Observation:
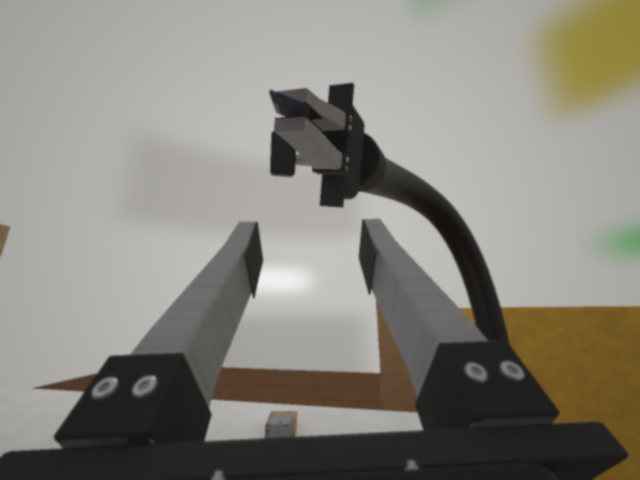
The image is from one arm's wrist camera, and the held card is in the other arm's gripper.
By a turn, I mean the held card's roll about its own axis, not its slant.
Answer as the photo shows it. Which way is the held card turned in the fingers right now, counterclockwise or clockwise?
Clockwise
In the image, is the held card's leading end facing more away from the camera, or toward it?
Toward
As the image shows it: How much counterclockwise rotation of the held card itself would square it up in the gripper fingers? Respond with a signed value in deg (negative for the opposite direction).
16
